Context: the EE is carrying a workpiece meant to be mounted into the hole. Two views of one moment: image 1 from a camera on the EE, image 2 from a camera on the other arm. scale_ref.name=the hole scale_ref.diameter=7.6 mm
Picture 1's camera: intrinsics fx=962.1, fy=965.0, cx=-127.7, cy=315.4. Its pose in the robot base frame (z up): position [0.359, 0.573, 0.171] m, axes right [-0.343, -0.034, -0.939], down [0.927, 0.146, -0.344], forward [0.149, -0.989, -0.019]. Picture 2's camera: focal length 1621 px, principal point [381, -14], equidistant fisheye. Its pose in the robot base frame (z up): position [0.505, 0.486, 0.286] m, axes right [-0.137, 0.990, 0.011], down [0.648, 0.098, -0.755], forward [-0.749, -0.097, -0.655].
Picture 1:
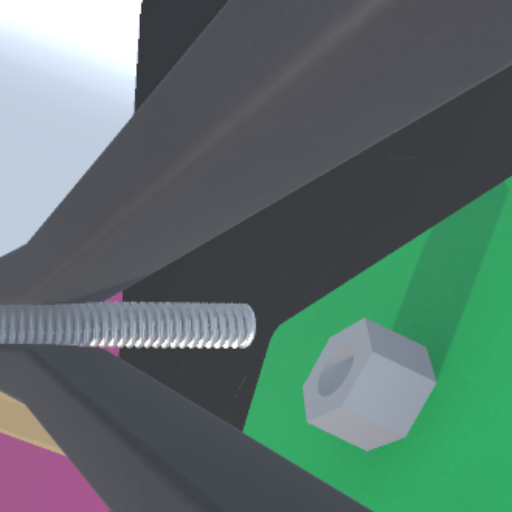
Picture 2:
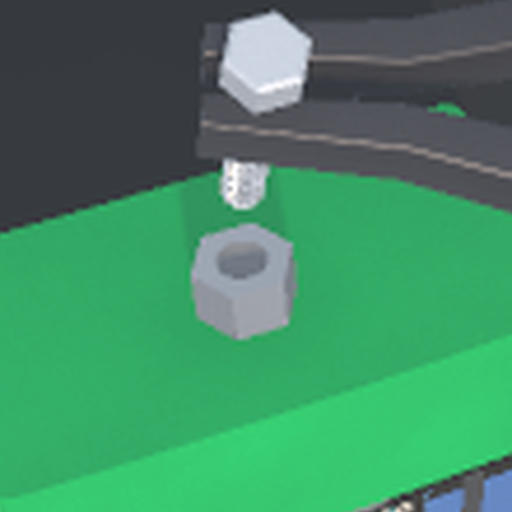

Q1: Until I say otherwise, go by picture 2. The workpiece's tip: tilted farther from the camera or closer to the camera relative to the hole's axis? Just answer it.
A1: Farther

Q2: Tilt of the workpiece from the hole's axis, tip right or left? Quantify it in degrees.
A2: Left, 6°

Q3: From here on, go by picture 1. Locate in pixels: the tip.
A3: [245, 325]

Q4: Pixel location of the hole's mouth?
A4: [335, 370]

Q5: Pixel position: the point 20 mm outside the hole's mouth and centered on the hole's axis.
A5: [196, 303]

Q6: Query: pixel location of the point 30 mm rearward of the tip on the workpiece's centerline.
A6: [21, 323]

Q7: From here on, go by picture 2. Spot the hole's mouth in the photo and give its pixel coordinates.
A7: [241, 259]

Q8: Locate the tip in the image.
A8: [241, 189]

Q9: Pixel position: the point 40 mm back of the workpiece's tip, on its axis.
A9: [266, 56]

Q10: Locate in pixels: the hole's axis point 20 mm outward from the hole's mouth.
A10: [228, 153]

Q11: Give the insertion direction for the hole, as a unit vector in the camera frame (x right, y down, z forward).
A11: [0.03, 0.82, 0.58]

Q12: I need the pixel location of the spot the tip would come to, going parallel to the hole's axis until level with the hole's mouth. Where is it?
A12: [250, 259]

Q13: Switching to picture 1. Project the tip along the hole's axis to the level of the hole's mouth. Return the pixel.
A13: [339, 371]
